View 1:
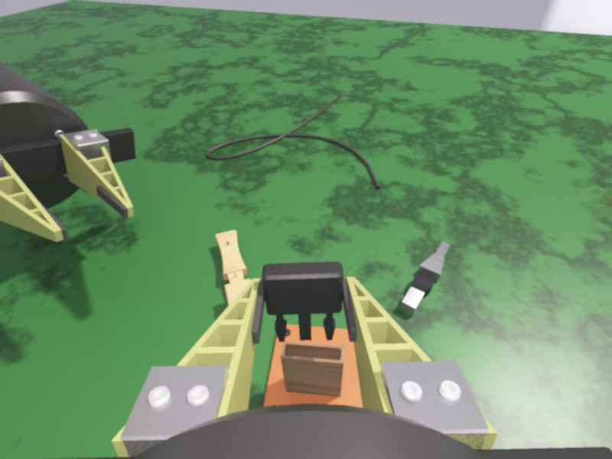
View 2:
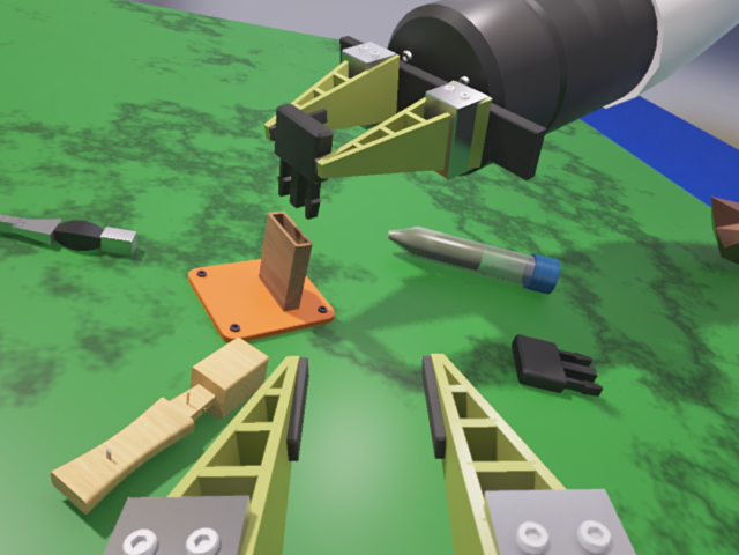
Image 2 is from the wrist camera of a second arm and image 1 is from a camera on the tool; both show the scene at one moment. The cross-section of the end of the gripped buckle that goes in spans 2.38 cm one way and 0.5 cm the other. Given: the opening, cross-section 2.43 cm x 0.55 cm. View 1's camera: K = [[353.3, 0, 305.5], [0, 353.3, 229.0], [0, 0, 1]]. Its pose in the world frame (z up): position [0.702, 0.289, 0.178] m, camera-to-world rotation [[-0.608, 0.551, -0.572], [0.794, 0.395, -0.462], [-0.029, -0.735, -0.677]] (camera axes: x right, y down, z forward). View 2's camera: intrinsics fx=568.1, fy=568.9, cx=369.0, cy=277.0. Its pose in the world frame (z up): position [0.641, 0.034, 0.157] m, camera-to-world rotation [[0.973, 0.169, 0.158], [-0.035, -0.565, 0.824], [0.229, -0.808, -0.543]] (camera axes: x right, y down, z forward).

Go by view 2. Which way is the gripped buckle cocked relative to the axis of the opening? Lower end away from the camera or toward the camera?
Away
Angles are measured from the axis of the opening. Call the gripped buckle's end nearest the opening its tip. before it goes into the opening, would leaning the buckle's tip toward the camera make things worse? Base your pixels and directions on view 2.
no
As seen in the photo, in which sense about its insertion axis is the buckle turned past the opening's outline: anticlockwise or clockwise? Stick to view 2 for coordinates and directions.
anticlockwise
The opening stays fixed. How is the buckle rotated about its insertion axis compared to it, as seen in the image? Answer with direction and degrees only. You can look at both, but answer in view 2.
counterclockwise 7 degrees
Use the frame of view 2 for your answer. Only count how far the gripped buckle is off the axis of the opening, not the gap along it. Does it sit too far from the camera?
No.
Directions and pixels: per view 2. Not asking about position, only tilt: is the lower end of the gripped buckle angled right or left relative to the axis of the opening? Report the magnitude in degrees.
Right, 5°
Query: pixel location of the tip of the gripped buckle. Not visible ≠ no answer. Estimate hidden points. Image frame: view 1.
[305, 336]
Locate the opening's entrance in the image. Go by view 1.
[312, 351]
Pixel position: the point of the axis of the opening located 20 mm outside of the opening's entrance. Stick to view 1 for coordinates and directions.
[311, 326]
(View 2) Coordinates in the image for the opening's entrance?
[289, 228]
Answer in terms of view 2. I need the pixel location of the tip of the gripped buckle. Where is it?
[297, 205]
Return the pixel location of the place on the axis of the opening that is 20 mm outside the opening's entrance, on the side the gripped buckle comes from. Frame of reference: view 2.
[297, 185]
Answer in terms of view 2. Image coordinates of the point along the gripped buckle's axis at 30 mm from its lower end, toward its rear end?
[303, 135]
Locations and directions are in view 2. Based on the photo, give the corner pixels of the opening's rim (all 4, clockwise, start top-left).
[271, 214], [282, 213], [309, 243], [297, 244]
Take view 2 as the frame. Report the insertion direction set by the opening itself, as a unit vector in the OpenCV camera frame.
[-0.23, 0.81, 0.54]
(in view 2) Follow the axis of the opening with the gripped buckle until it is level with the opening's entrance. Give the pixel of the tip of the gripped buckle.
[292, 231]
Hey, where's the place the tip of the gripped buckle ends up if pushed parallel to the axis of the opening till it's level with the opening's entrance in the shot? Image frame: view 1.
[306, 351]
